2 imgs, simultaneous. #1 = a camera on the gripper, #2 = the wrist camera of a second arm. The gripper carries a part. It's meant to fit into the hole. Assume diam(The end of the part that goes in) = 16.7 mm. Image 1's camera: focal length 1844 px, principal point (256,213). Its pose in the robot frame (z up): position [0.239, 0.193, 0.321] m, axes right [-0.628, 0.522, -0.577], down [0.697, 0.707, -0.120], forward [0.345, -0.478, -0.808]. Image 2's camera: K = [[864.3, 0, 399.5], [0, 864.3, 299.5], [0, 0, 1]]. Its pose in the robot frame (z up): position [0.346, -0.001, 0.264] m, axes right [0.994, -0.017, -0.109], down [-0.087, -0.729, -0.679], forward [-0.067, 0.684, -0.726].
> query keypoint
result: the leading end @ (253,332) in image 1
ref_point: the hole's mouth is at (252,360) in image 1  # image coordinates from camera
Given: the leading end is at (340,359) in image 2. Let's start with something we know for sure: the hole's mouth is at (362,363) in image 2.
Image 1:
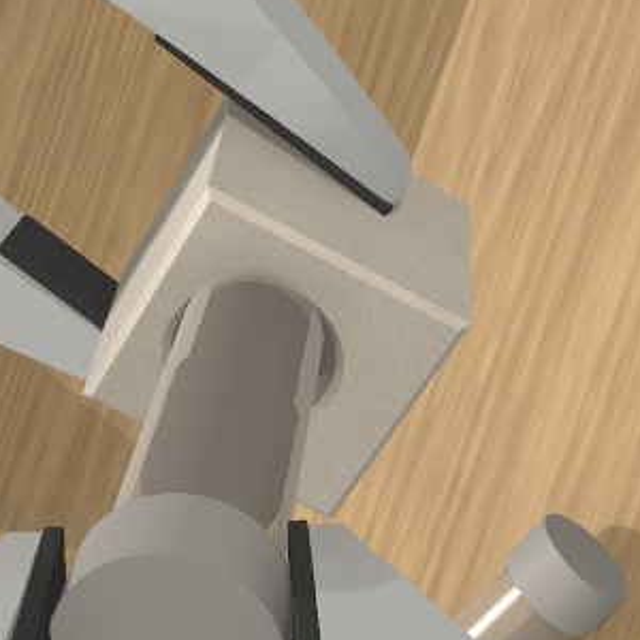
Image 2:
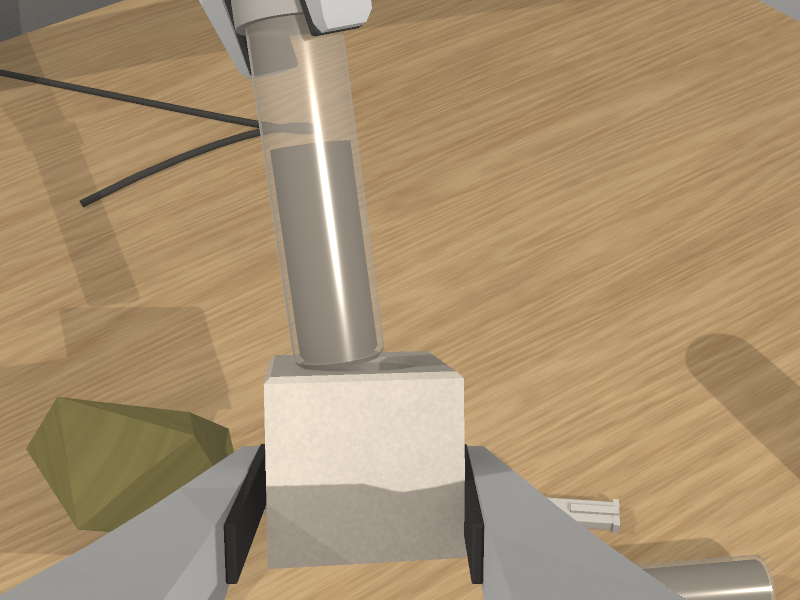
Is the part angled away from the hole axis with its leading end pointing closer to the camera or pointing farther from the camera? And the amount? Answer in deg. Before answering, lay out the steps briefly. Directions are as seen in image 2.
If it were straight, the part would be seen about 83° from end-on
It's seen about 79° from end-on
Its tail end leans 83 - 79 = 4° closer to the camera, so its leading end points farther from the camera
Answer: farther, 4 degrees

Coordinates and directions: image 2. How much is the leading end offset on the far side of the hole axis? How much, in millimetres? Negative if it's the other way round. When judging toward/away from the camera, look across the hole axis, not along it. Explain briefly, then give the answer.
Image 2: leading end at (340,359), hole at (362,363)
Image 1: leading end at (253,332), hole at (252,360)
Let g be the gap along the axis, d the offset away from image 2's camera, and s the offset to the right in image 2
s ≈ -4.1 mm
In image 2 it looks 0.9 mm out along the axis: 0.99 g + 0.12 d = 0.9
In image 1 it looks -0.5 mm across the axis (right is positive): 0.92 d - 0.39 s = -0.5
Solving: g = 1.2 mm, d = -2.3 mm
Answer: -2.3

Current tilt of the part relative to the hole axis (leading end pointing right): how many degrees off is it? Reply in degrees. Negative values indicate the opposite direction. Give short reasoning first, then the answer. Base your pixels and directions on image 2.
Leading end at (340,359)
50 mm back along its center line: (301,80)
If it were straight, that would be at (334,82)
The difference has a component of 32.7 px left
At about 5.67 px/mm, that's 32.7 / 5.67 = 5.8 mm
Its tail end leans asin(5.8 / 50) = 7° that way, so its leading end points right
Answer: 7
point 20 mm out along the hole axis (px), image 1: (234,456)
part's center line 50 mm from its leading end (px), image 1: (197,541)
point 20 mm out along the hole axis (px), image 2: (360,255)
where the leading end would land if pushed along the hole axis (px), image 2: (340,365)
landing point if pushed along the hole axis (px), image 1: (253,326)
